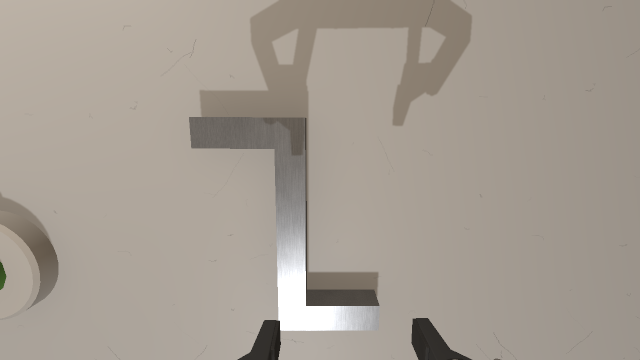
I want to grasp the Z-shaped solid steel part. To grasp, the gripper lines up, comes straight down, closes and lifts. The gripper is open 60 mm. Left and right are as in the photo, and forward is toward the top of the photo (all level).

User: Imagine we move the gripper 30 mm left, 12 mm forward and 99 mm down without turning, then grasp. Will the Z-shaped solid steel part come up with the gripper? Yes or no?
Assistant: Yes

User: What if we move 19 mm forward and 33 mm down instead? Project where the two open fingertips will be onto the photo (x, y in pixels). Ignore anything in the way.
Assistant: (287, 259) and (394, 257)

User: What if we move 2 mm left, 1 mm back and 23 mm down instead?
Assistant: (281, 304) and (394, 302)
